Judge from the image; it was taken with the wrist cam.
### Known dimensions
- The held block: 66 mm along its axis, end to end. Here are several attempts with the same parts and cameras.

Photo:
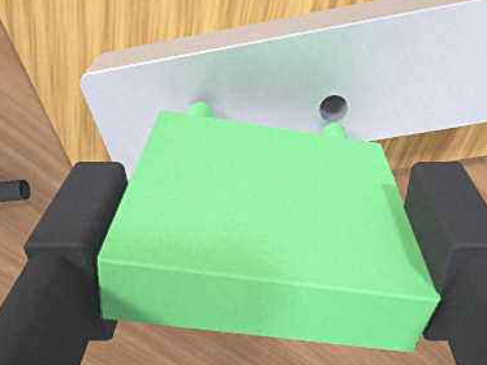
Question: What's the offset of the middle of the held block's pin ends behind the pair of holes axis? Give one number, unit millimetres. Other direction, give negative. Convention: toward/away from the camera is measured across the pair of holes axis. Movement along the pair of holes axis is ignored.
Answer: -0.5
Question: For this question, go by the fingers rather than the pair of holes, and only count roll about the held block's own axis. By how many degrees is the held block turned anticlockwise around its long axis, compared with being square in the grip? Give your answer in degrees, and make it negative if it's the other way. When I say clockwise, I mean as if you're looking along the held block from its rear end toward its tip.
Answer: -9
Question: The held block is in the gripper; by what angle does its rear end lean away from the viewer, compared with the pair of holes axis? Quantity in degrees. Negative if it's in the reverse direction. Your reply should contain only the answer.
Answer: 0
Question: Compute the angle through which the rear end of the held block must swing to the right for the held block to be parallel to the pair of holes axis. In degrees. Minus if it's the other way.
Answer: 0
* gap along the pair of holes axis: 3.0 mm

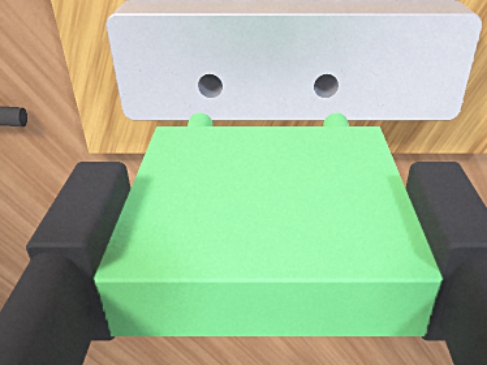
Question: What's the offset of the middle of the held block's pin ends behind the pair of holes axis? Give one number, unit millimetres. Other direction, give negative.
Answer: 0.0
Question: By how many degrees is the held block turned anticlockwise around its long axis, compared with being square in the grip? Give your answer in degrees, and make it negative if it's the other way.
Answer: 0
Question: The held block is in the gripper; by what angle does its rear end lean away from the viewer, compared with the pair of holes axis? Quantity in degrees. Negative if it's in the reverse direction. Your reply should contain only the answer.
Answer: 0
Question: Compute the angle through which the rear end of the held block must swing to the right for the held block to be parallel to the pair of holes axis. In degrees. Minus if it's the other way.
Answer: 0
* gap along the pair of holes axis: 25.7 mm

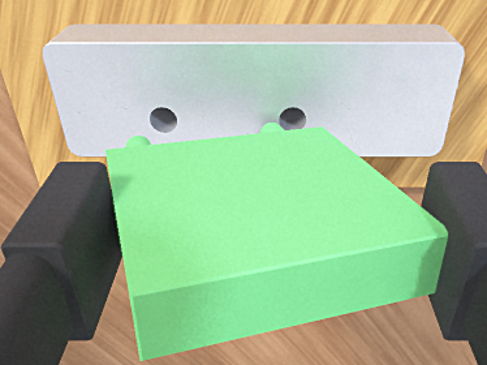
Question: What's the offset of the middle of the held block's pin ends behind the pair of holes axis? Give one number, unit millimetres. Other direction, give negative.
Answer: +2.9
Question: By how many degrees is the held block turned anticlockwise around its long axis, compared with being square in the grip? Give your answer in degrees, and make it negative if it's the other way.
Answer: -1
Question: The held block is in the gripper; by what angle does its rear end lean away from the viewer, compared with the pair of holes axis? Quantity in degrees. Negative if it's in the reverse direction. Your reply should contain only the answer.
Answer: -9
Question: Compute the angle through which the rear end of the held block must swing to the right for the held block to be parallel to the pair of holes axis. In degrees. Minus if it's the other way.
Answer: -18
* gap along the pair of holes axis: 7.8 mm
